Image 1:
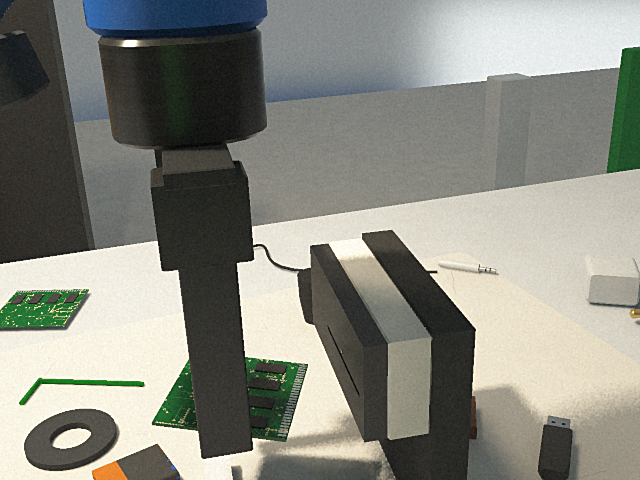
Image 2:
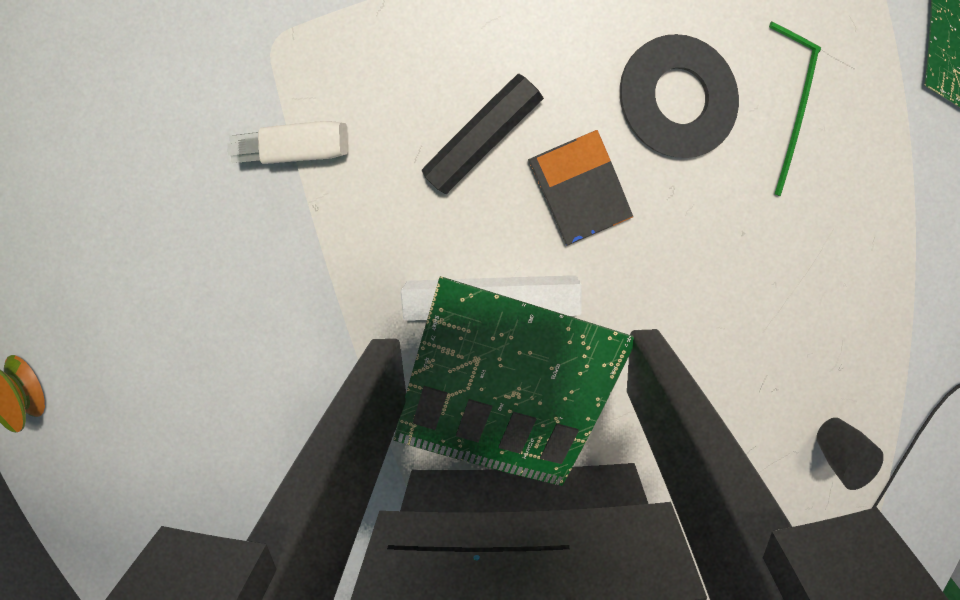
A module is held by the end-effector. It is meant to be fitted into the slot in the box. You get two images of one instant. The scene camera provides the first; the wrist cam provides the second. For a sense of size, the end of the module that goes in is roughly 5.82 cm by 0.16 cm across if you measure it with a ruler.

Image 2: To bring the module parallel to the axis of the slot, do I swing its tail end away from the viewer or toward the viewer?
Away
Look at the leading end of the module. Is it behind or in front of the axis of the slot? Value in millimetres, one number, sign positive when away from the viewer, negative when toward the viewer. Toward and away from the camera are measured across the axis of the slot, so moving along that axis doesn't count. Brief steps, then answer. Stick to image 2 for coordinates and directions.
Image 2: leading end at (479, 464), slot at (477, 549)
Image 1: leading end at (298, 400), slot at (342, 358)
Let g be the gap along the axis, d the offset away from image 2's camera, and s the offset to the right in image 2
s ≈ 2.8 mm
In image 2 it looks 28.1 mm out along the axis: 0.7 g + 0.71 d - 0.01 s = 28.1
In image 1 it looks 22.7 mm out along the axis: 0.98 g + 0.09 d + 0.17 s = 22.7
Solving: g = 20.9 mm, d = 19.0 mm
Answer: 19.0
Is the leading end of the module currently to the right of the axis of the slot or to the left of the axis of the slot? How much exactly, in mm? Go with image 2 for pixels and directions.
2.8 mm right
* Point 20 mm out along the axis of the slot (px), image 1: (298, 364)
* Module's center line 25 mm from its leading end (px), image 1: (244, 393)
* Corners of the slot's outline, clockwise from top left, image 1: (327, 325), (359, 393), (359, 397), (327, 329)
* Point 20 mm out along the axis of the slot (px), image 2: (473, 503)
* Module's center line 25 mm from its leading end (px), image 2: (503, 404)
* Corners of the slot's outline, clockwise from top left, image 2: (389, 544), (568, 544), (568, 549), (388, 549)
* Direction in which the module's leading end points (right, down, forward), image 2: [-0.29, 0.88, 0.38]
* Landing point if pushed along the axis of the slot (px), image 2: (482, 511)
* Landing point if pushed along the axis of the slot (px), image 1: (342, 393)
